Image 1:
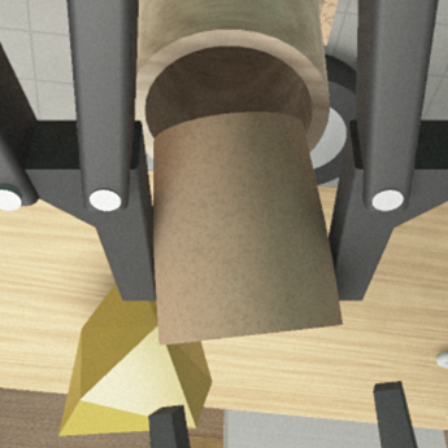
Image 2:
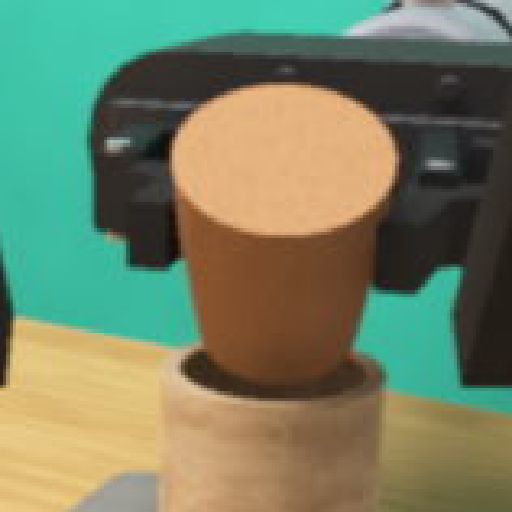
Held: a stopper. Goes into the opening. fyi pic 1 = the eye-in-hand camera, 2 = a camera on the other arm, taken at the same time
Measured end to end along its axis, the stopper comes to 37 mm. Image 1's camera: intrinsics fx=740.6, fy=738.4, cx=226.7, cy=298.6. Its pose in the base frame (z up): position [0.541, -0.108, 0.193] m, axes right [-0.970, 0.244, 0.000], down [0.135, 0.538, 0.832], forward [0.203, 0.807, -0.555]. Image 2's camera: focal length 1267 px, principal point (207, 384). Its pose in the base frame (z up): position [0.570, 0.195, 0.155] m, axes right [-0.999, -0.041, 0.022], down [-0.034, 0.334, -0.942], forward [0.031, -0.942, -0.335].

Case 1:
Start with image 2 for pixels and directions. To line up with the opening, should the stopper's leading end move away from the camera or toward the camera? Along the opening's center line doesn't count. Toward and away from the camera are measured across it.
Toward
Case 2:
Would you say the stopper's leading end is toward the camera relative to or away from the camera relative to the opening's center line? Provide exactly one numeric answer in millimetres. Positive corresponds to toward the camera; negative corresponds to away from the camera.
-2.2
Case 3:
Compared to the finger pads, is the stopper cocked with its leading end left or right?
Left
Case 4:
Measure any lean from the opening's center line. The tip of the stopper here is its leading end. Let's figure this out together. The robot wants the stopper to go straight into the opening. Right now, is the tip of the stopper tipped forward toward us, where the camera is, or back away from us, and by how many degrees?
Back away from us, 32 degrees.
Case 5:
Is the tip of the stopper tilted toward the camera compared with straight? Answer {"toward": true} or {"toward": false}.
{"toward": false}
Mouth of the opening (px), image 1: (228, 115)
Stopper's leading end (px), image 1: (228, 135)
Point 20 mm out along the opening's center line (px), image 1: (228, 193)
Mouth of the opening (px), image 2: (273, 368)
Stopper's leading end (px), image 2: (277, 322)
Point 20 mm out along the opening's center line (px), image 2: (278, 254)
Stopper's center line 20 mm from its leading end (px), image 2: (280, 238)
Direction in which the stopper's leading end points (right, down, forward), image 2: [0.02, 0.63, 0.78]
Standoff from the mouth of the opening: 7.7 mm
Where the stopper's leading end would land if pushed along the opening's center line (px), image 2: (276, 364)
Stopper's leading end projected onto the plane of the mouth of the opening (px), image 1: (228, 107)
